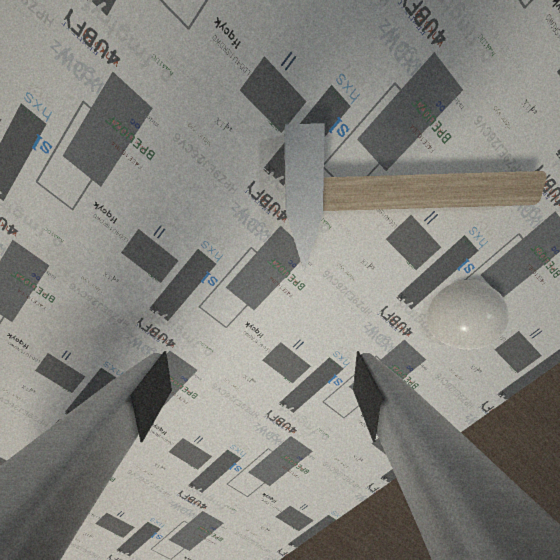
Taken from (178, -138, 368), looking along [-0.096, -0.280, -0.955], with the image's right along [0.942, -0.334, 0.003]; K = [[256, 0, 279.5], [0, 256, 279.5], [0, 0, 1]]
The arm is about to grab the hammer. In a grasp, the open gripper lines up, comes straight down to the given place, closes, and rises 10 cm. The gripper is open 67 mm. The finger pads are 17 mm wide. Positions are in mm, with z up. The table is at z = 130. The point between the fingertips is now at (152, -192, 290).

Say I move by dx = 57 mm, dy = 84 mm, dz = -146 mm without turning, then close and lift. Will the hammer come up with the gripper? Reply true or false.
true

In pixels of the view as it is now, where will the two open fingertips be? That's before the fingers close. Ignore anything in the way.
(260, 148) and (345, 148)

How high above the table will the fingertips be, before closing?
14 mm

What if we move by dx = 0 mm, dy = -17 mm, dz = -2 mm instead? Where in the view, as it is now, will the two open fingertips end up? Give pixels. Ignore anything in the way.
(192, 402) and (364, 402)

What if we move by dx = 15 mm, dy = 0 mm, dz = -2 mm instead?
(209, 355) and (394, 355)

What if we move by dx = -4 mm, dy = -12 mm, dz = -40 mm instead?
(204, 342) and (331, 342)

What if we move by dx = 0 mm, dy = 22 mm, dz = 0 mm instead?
(140, 319) and (338, 319)

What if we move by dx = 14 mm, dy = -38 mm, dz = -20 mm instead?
(250, 399) and (391, 398)

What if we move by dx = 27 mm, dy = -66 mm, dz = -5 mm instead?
(297, 466) and (449, 466)

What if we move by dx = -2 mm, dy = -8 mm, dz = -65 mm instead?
(216, 314) and (324, 314)

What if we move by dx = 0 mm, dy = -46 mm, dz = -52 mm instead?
(239, 376) and (349, 376)
